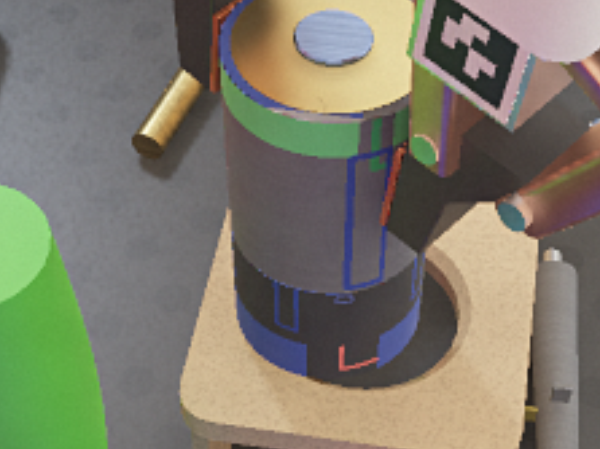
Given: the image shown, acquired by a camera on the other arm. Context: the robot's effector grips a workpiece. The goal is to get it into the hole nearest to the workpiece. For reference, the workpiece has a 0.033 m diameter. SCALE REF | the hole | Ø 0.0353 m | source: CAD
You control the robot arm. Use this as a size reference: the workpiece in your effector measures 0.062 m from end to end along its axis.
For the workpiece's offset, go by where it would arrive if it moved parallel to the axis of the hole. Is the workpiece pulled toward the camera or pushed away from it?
pulled
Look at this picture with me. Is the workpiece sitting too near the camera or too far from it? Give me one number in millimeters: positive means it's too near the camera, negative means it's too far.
+2.1 mm
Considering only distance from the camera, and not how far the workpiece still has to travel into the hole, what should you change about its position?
Move it farther from the camera
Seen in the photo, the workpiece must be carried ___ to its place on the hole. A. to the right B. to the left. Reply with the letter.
A
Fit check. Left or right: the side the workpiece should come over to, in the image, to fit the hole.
Right
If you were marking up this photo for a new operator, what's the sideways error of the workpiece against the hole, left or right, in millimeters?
Left, 6.5 mm
